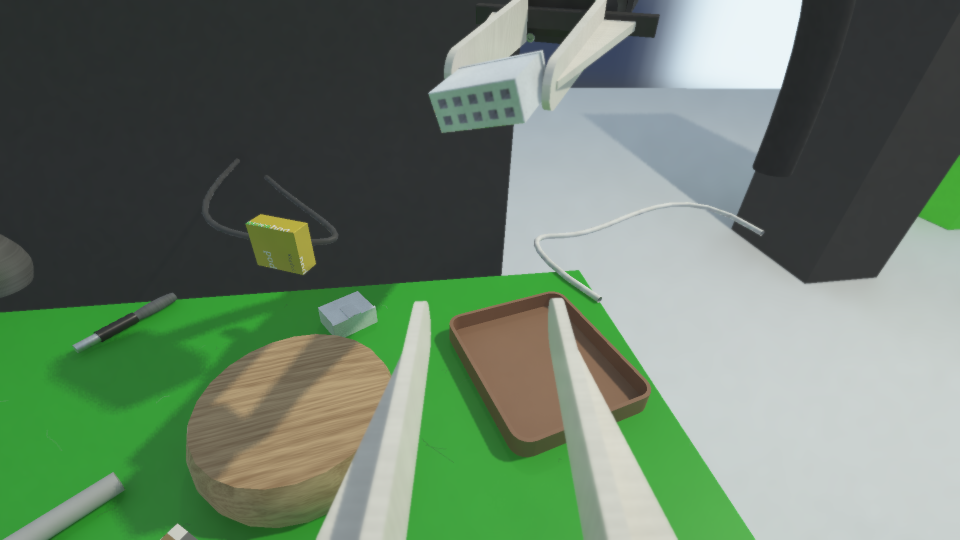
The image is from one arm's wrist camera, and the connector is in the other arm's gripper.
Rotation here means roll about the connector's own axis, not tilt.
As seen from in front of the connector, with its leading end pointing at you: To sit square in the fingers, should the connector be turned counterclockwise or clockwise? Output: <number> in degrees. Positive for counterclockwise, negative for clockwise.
-15.1

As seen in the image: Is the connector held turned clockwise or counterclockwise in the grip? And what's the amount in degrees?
Counterclockwise, 15.1°
